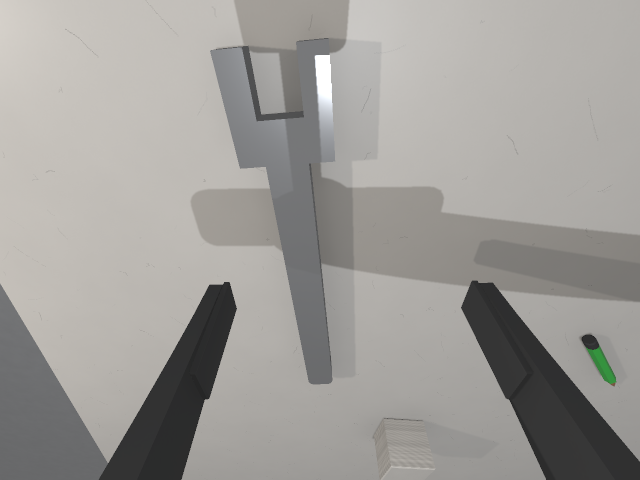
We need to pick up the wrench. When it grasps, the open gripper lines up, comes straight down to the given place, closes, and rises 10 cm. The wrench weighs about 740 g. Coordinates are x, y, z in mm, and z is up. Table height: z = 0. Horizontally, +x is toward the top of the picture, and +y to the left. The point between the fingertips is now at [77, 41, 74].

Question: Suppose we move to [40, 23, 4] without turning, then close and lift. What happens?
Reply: A finger hits the wrench on the way in.

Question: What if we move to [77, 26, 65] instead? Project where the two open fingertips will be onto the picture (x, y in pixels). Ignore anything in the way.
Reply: [274, 280] and [493, 279]

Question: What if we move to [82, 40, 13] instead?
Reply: [261, 210] and [428, 208]

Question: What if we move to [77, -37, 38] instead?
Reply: [401, 243] and [590, 242]
